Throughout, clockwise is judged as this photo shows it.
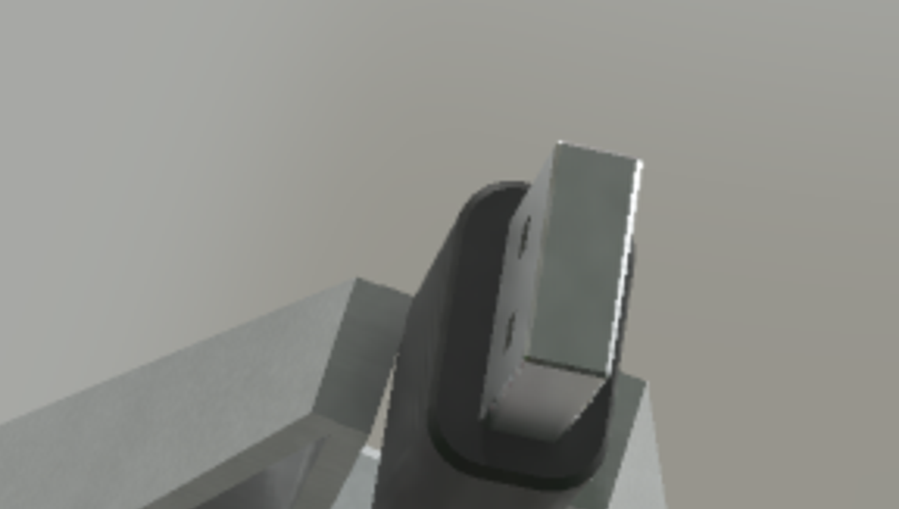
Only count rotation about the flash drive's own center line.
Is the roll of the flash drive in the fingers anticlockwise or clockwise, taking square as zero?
anticlockwise
